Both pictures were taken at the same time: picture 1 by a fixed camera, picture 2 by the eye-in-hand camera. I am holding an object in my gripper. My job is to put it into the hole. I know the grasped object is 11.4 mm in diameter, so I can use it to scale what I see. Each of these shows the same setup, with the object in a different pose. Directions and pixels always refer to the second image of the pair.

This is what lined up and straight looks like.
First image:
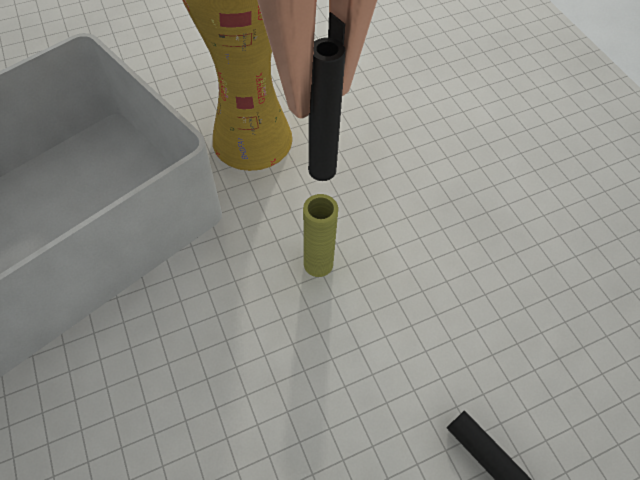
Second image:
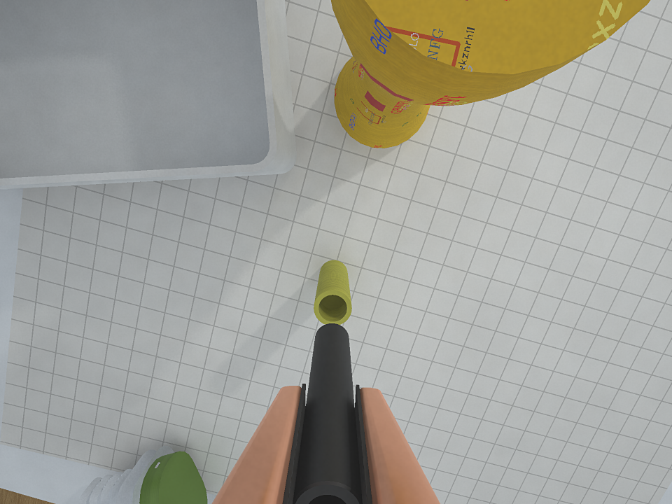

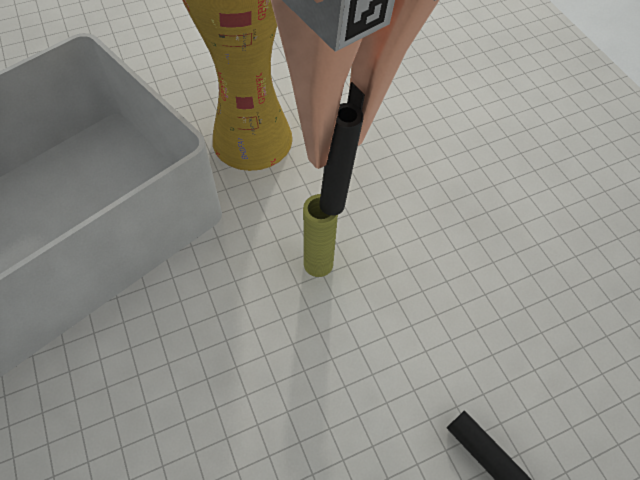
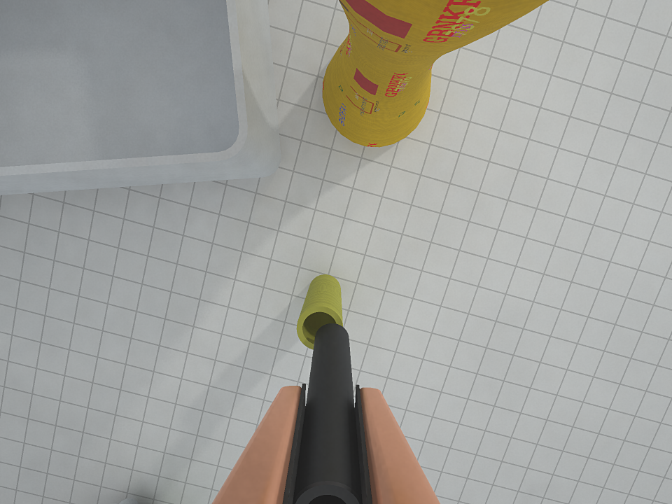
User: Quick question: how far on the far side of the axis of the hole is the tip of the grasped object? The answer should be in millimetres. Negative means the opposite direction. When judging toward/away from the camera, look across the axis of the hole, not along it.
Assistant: 2

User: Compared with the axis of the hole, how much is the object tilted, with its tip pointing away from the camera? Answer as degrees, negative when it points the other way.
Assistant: -4.3

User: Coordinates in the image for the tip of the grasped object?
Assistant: (332, 339)

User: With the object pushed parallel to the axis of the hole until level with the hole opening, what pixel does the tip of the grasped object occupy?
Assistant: (332, 336)

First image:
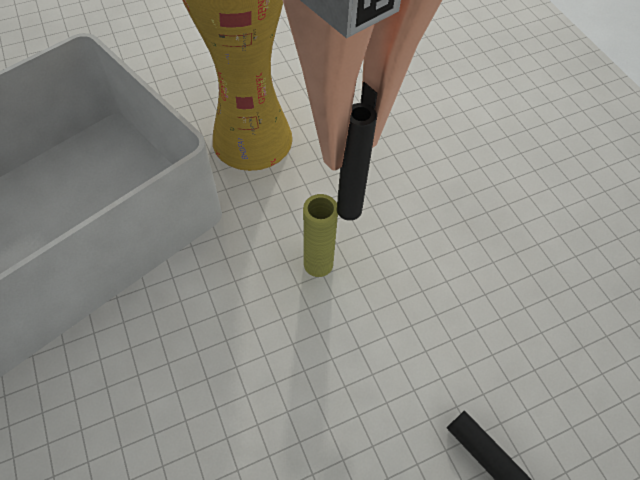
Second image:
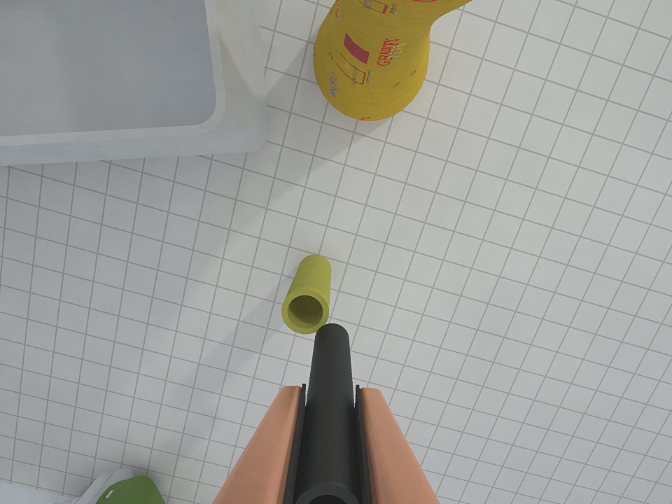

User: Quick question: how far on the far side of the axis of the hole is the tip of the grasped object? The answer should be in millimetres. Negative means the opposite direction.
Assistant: 8

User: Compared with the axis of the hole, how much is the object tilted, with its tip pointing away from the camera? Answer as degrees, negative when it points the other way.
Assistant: 0.0

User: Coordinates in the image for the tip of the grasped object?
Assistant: (332, 339)

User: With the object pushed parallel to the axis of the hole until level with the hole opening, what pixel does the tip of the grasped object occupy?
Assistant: (332, 337)

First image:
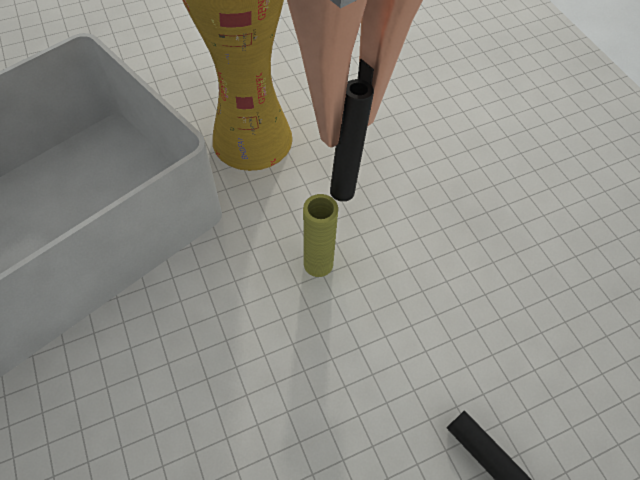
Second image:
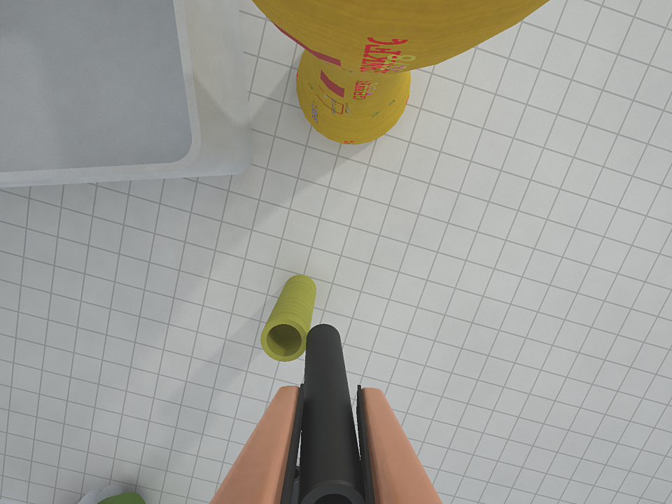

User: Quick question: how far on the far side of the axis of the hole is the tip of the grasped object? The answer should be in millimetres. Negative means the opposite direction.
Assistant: -3

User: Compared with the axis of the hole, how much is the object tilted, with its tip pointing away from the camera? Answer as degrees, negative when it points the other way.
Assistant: 1.0

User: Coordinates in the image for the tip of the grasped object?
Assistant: (323, 339)

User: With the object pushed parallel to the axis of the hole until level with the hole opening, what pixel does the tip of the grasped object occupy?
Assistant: (323, 339)

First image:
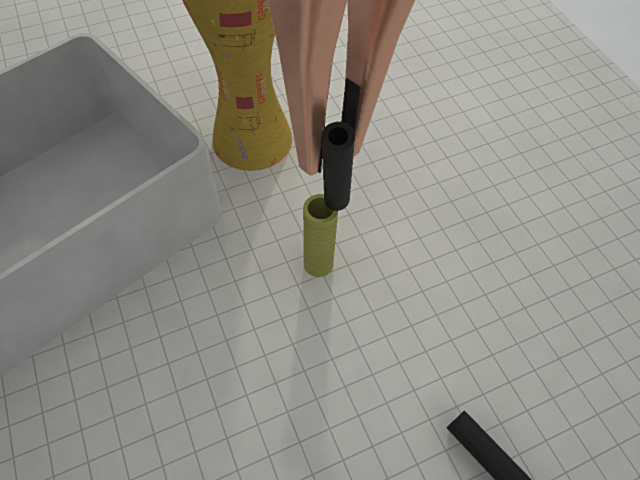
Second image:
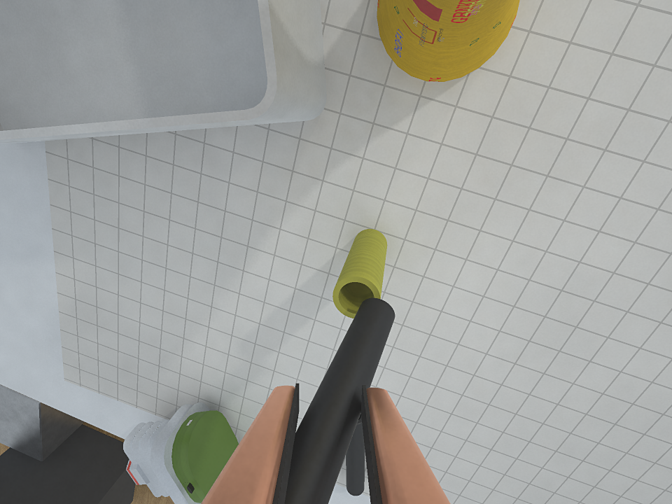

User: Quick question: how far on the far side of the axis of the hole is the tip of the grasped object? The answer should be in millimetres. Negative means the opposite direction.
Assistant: 1

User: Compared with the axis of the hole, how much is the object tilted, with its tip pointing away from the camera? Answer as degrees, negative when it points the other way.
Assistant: -11.4

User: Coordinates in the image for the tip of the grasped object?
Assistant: (377, 312)

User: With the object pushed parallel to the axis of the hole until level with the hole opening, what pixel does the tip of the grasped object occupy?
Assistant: (378, 306)
